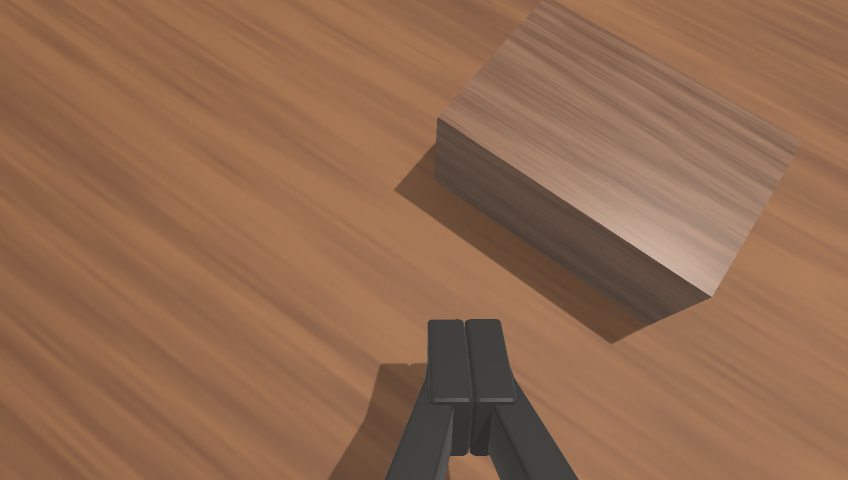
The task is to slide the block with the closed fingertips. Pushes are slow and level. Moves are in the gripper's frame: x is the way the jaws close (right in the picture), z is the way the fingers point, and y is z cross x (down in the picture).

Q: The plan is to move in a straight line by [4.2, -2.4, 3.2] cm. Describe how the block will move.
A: It slides, and turns counterclockwise by about 20° (seen from above).

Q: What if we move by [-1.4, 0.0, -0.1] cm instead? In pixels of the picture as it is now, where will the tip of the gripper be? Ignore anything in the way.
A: [402, 350]

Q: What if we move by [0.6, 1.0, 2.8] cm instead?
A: [474, 301]

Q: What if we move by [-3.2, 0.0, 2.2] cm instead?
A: [339, 288]

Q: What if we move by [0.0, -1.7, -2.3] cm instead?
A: [476, 368]

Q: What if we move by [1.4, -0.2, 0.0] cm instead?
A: [523, 339]
